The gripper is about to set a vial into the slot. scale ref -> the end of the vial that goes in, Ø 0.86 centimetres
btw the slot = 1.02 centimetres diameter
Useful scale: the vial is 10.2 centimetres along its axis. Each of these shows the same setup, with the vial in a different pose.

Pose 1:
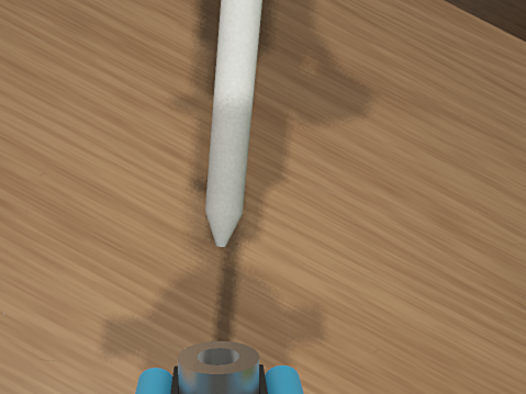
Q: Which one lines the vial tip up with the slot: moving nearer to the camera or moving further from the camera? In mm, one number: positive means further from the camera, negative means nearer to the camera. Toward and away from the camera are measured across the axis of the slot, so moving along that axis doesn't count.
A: -5.9
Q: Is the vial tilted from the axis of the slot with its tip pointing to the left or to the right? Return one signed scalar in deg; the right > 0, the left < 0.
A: -6
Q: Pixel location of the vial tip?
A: [220, 246]
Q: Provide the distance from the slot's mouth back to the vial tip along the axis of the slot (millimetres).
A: 25.4 mm

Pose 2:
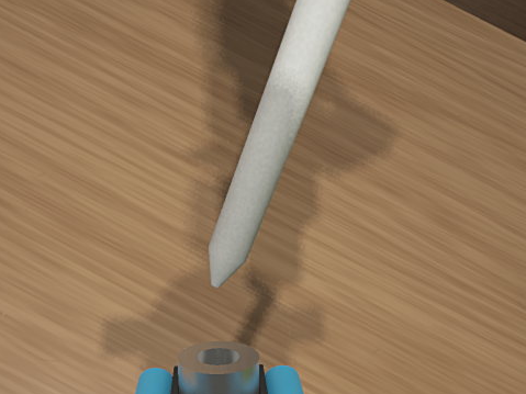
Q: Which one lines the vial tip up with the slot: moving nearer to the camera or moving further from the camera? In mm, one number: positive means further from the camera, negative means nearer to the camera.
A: 3.4
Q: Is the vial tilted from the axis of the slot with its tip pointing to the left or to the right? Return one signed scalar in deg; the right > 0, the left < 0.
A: -20
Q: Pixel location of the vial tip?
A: [215, 285]
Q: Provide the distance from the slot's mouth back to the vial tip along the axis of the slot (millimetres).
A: 18.5 mm

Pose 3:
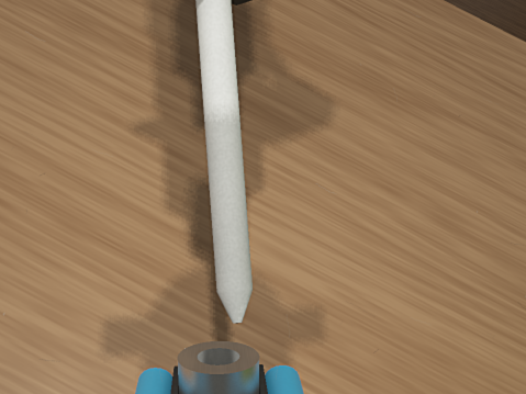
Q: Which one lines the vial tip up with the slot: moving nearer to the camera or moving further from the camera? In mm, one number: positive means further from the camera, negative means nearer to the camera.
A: -2.4
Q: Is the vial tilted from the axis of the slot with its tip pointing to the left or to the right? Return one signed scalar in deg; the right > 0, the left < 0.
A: 3
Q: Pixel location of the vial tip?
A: [237, 322]
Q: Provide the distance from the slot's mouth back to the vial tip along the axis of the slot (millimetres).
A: 7.6 mm

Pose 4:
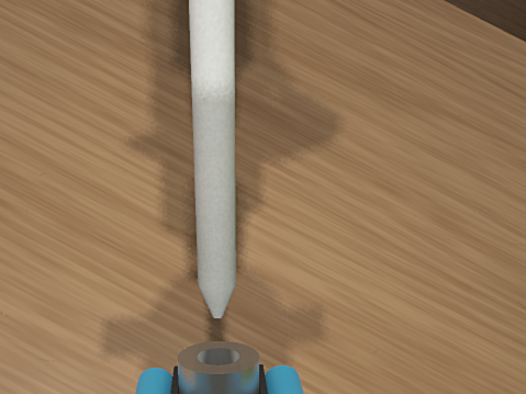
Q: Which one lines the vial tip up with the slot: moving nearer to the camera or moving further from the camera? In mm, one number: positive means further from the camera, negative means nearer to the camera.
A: 0.0
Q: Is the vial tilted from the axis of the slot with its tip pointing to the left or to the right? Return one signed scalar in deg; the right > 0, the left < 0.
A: 0
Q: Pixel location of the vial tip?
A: [217, 317]
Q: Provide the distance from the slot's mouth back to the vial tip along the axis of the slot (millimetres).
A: 9.9 mm

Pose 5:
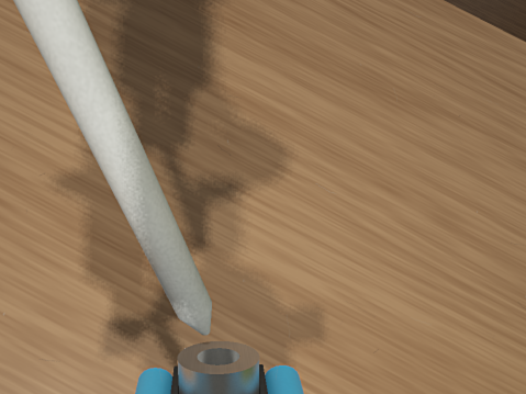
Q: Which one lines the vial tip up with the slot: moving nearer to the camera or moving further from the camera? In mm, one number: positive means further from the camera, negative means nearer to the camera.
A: -2.4
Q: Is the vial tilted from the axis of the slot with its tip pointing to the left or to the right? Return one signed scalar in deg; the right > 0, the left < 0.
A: 18
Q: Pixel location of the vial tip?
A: [205, 332]
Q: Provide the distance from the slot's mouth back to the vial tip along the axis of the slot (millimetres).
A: 5.3 mm

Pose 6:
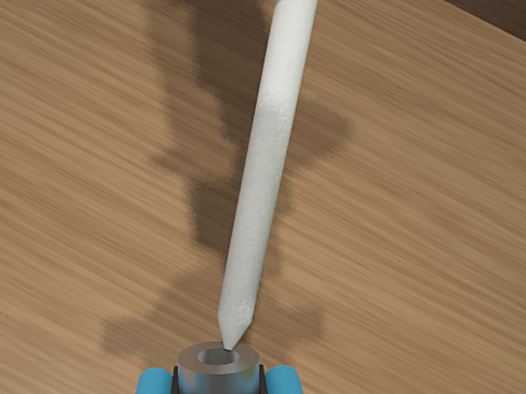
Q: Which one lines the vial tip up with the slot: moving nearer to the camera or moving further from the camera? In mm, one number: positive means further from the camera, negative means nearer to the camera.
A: -4.0
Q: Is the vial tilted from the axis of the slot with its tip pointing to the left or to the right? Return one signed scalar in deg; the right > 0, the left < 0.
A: -11
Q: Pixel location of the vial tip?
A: [228, 348]
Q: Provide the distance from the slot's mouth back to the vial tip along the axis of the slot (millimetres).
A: 0.4 mm

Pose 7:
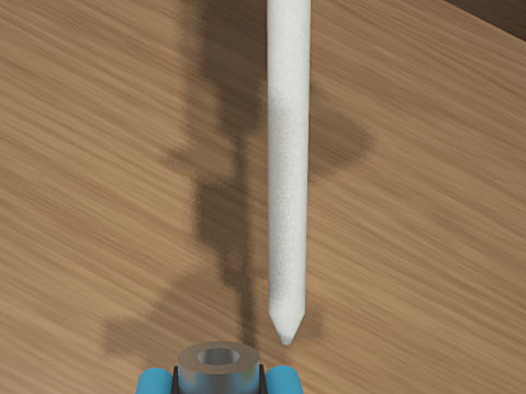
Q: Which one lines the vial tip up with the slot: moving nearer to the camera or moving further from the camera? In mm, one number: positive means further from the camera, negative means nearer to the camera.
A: -1.8
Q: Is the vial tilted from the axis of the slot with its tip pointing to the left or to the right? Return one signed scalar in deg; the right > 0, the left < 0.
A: 1
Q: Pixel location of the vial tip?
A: [286, 343]
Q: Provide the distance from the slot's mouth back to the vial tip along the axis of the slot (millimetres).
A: 2.8 mm

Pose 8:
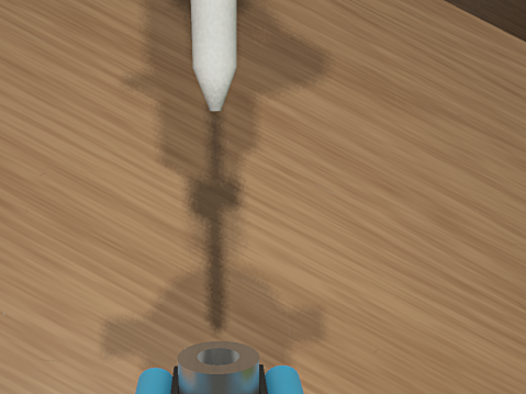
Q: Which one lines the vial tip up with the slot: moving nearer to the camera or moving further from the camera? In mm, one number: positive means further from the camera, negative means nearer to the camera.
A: 0.4
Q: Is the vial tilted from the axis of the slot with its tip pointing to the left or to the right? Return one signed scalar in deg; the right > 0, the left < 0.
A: 0
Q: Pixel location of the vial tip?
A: [215, 111]
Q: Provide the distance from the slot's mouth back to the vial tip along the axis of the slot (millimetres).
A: 53.9 mm
